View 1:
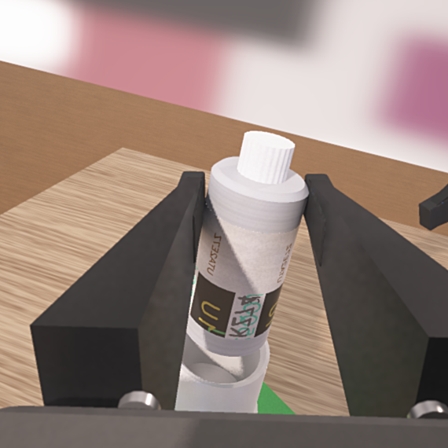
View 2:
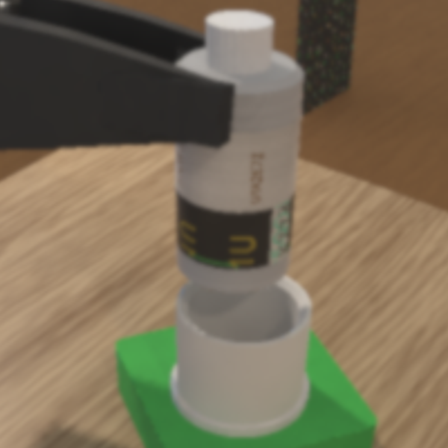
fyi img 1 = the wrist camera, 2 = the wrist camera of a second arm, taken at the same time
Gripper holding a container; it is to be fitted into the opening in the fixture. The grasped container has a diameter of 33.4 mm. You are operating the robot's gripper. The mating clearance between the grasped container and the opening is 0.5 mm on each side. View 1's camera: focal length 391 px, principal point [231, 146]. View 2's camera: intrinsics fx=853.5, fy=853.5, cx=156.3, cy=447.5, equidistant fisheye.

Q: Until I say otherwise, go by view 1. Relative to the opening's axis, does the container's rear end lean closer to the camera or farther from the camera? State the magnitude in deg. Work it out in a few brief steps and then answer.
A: If it were straight, the container would be seen about 48° from end-on
It's seen about 48° from end-on
Its rear end leans 48 - 48 = 0°
=> 0°
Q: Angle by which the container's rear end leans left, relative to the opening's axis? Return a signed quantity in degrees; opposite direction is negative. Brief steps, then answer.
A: Leading end at [224, 324]
50 mm back along its center line: [252, 209]
If it were straight, that would be at [252, 209]
The difference has a component of 0.0 px left
At about 2.91 px/mm, that's 0.0 / 2.91 = 0.0 mm
Its rear end leans asin(0.0 / 50) = 0° that way
=> 0
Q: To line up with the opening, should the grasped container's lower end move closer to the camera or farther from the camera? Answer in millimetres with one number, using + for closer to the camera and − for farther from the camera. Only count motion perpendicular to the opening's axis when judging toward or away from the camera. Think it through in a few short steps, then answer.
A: View 1: leading end at [224, 324], opening at [219, 341]
View 2: leading end at [232, 265], opening at [244, 303]
Let g be the gap along the axis, d the offset away from view 1's camera, and s the offset to the right in view 1
s ≈ 0.3 mm
In view 1 it looks 6.1 mm out along the axis: 0.72 g + 0.69 d = 6.1
In view 2 it looks 11.2 mm out along the axis: 0.81 g - 0.28 d - 0.52 s = 11.2
Solving: g = 12.5 mm, d = -4.3 mm
=> -4.3
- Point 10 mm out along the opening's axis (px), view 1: [224, 321]
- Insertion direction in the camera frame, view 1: [-0.20, 0.93, 0.30]
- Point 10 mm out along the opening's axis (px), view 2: [245, 276]
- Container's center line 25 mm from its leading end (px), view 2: [235, 192]
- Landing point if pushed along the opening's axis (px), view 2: [231, 299]
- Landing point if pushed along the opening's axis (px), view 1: [218, 350]
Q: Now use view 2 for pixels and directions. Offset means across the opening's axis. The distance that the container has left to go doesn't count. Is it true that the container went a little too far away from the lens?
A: Yes
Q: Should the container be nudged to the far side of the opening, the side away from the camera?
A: No
